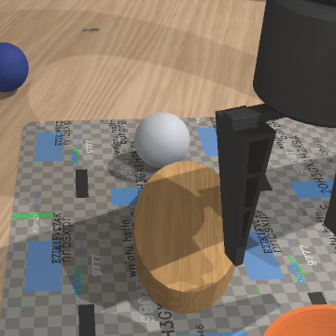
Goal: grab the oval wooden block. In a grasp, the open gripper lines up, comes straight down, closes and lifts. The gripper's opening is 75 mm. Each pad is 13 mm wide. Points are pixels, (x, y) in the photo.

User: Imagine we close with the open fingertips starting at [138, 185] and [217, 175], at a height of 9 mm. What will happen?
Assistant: It slips out as the fingers close.
